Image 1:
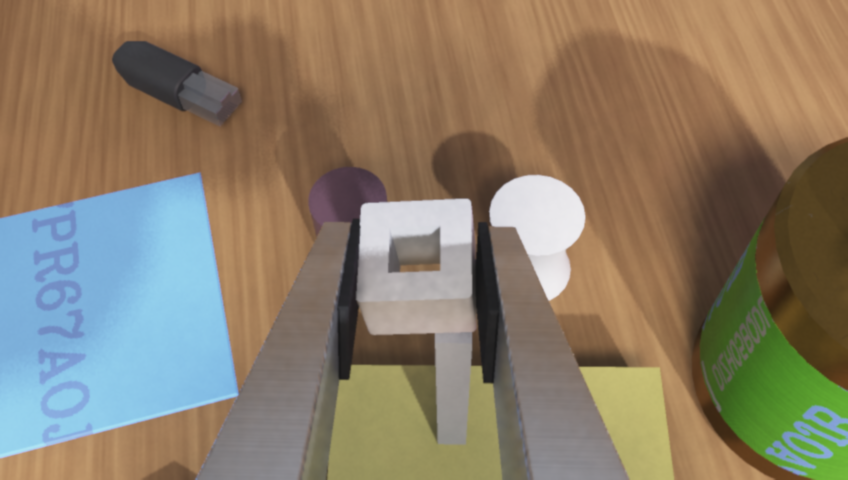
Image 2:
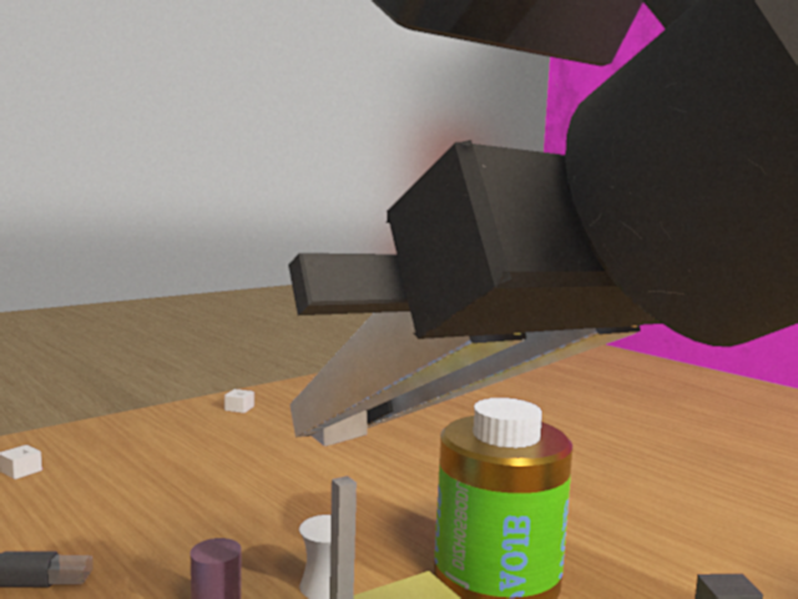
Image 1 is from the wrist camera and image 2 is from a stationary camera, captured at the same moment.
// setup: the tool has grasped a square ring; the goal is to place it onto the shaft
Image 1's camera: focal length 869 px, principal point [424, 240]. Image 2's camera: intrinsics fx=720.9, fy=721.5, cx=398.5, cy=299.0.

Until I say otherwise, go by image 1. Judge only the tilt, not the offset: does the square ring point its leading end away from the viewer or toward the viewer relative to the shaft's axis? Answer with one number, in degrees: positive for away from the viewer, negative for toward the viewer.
0
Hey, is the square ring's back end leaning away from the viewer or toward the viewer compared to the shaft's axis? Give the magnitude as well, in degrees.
0 degrees
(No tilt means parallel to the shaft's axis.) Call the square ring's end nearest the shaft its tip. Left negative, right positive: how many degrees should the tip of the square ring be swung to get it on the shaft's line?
-5°
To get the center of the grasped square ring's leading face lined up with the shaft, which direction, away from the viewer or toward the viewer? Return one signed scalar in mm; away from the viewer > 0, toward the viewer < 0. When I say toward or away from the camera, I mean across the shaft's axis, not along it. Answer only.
+2.0
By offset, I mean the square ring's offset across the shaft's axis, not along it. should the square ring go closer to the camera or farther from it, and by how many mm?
farther from the camera, 2.0 mm
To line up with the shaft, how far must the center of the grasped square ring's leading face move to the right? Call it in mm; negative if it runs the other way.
+4.9
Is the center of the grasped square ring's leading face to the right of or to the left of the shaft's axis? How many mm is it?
Left, 4.9 mm
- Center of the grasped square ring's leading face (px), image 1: [423, 285]
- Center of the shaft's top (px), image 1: [453, 326]
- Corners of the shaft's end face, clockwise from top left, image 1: [435, 309], [471, 309], [472, 343], [435, 343]
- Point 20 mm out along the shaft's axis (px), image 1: [454, 272]
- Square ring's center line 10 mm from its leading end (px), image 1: [415, 254]
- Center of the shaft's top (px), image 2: [343, 480]
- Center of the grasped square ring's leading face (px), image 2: [335, 432]
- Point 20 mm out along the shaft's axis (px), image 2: [345, 426]
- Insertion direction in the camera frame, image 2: [-0.04, 0.98, 0.18]
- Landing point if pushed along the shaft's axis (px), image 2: [334, 485]
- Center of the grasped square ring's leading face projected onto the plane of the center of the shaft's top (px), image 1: [425, 336]
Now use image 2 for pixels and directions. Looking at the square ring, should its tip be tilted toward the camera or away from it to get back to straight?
toward
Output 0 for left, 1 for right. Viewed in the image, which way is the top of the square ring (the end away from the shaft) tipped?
0
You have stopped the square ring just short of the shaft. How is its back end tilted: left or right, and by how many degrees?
Left, 4°
